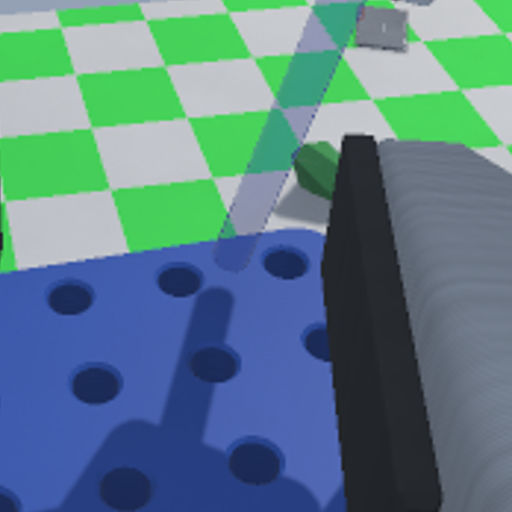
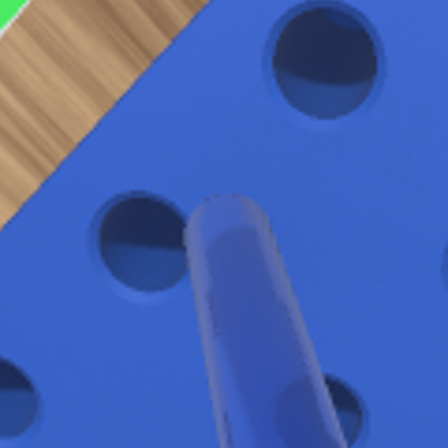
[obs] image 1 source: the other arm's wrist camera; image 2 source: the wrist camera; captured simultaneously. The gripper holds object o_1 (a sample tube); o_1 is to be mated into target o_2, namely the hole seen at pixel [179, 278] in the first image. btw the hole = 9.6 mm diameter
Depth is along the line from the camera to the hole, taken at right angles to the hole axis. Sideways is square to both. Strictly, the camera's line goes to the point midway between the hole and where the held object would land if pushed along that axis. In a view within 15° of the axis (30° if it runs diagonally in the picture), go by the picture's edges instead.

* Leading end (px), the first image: (229, 259)
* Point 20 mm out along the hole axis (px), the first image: (183, 210)
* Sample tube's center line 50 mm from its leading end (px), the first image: (303, 88)
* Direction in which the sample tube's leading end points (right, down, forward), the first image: [-0.21, 0.73, 0.65]
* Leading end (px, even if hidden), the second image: (227, 234)
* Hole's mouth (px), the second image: (143, 249)
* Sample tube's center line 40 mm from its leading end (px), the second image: (274, 415)
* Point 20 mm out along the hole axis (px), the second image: (98, 324)
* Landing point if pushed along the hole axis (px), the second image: (238, 210)
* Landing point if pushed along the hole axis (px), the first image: (226, 283)
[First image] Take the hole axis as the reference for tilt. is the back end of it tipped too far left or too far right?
right
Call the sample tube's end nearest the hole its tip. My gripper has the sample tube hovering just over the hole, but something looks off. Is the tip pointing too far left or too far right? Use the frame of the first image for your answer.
Too far left.
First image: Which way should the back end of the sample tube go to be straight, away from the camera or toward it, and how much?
Away from the camera, 5 degrees.
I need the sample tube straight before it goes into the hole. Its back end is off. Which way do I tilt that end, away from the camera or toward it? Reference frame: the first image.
Away from the camera.
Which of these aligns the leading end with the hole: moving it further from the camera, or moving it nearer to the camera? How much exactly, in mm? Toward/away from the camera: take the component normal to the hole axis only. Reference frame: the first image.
0 mm
